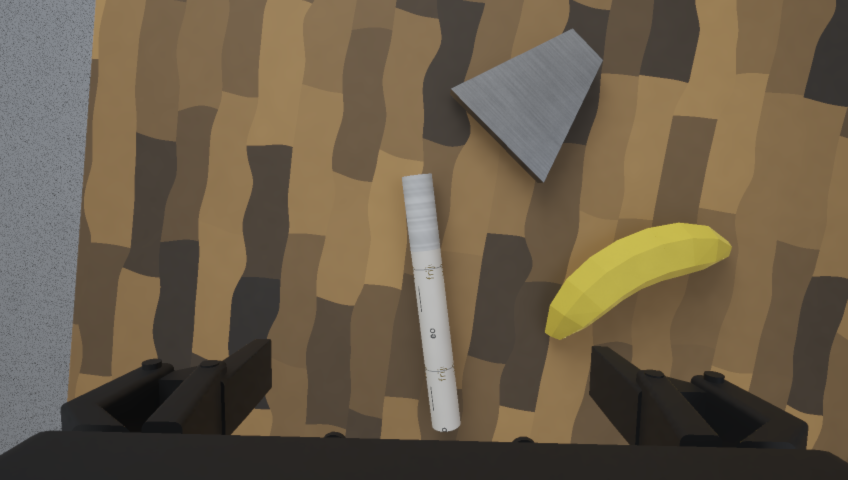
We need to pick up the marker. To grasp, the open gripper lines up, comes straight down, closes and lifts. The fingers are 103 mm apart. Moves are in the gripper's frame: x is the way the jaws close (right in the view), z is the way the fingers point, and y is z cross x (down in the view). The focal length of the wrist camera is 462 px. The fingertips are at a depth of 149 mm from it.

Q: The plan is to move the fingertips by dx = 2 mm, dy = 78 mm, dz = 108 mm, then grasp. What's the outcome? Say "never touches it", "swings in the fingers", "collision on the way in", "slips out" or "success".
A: success

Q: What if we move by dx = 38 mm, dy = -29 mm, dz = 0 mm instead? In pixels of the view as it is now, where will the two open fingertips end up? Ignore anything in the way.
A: (387, 276) and (715, 282)

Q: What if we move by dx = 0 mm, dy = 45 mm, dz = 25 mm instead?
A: (295, 451) and (562, 458)
